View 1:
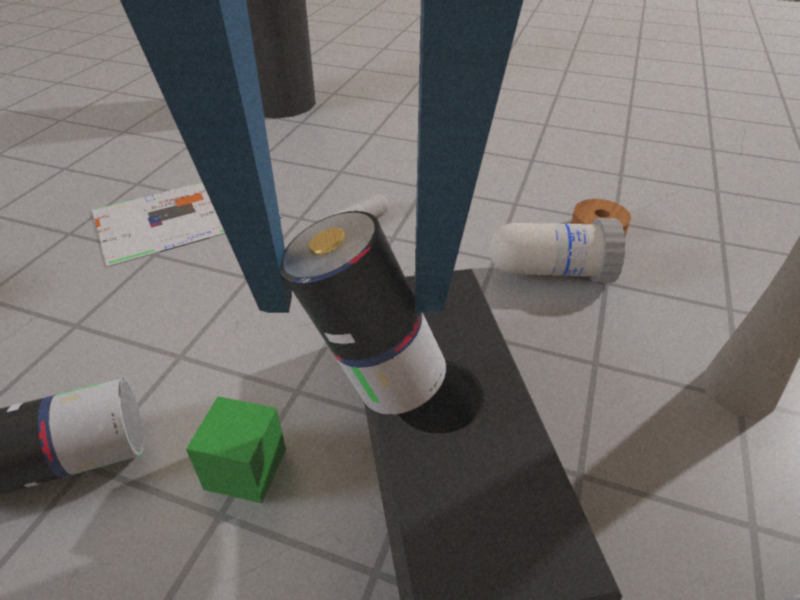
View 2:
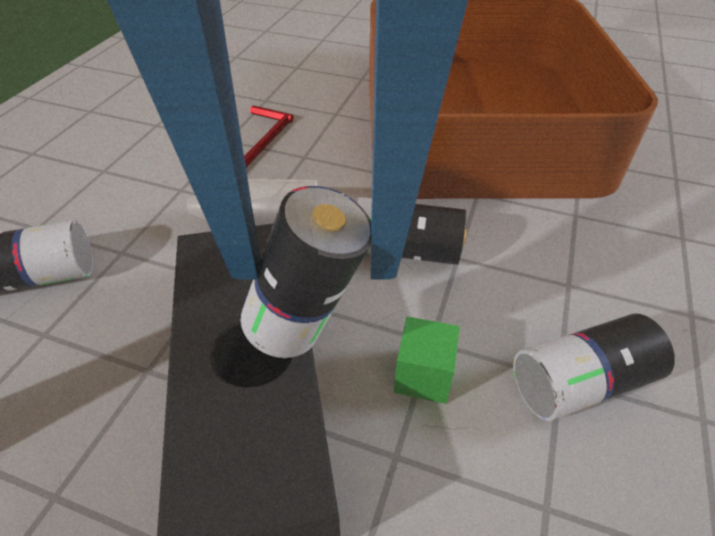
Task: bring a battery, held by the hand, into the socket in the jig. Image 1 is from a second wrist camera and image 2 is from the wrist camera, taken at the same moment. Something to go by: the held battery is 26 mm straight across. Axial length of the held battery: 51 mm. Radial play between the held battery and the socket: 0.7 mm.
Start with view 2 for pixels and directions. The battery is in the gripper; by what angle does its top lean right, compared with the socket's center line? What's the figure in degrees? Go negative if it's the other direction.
+19.5
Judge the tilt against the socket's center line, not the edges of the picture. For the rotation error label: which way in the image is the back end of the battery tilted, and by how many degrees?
Right, 19.5°
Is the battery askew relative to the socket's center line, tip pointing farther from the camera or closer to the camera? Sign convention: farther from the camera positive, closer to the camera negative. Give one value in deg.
+7.6
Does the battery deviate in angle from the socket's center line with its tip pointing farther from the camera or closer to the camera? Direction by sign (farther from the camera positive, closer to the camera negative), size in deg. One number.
+7.6
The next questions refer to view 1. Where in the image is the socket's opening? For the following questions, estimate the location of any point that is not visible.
(436, 394)
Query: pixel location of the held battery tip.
(403, 377)
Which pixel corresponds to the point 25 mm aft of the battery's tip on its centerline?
(369, 317)
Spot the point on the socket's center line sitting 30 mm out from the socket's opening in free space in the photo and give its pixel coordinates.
(441, 323)
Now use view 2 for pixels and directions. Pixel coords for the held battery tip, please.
(280, 323)
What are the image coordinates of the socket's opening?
(253, 350)
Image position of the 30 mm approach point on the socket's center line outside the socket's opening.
(238, 293)
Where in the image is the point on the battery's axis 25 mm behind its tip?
(301, 277)
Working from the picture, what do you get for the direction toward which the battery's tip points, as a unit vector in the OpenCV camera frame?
[-0.36, 0.63, 0.69]
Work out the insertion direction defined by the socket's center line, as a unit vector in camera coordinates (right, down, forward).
[0.00, 0.69, 0.73]
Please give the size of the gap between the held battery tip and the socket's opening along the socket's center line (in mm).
11.4
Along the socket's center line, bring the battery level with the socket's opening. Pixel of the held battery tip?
(284, 343)
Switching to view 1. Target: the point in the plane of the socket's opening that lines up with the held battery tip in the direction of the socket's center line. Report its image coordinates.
(402, 402)
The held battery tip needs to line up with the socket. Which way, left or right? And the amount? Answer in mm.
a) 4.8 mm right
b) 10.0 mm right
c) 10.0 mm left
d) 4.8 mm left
b
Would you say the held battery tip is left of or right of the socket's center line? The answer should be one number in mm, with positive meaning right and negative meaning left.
-10.0
